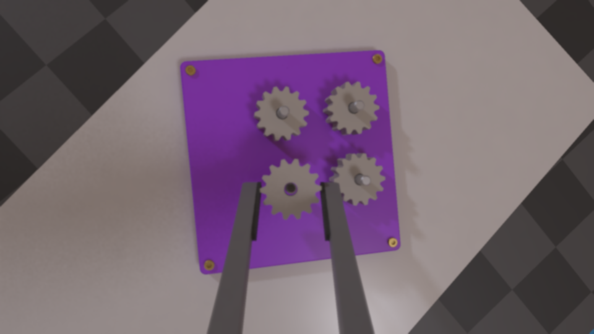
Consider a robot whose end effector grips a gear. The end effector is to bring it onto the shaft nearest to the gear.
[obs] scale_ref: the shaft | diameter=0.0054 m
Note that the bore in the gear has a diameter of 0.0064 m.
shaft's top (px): (291, 188)
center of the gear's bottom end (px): (290, 188)
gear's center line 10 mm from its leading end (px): (290, 189)
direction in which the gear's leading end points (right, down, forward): [0.00, 0.04, 1.00]
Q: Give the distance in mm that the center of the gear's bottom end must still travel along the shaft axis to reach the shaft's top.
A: Unclear when looking along the axis: probably 0 to 20 mm. A look from the side would settle it.
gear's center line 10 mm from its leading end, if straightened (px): (293, 190)
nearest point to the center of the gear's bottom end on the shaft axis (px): (291, 188)
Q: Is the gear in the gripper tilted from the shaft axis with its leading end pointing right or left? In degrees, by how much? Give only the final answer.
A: right, 7.4°
